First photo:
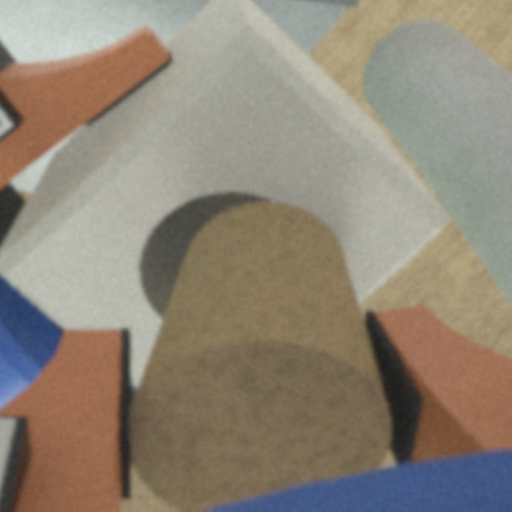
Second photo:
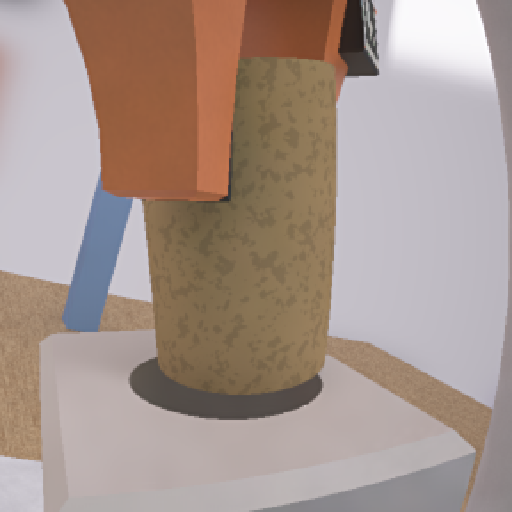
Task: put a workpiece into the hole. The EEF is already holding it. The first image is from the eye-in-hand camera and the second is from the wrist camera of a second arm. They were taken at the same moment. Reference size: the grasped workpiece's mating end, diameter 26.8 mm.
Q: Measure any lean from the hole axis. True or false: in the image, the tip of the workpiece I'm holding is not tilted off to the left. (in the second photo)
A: True
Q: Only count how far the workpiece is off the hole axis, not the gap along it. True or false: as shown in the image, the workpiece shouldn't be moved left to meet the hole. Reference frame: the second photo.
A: False
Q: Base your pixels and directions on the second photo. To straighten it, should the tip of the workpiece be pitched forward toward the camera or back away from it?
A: The tip should be pitched forward toward the camera.
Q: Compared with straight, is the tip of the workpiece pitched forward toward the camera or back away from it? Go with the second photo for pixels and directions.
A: The tip is pitched back away from the camera.
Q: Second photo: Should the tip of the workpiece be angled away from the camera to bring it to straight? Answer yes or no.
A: no
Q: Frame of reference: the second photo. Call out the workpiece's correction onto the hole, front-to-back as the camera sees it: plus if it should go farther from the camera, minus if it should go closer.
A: -5.2 mm
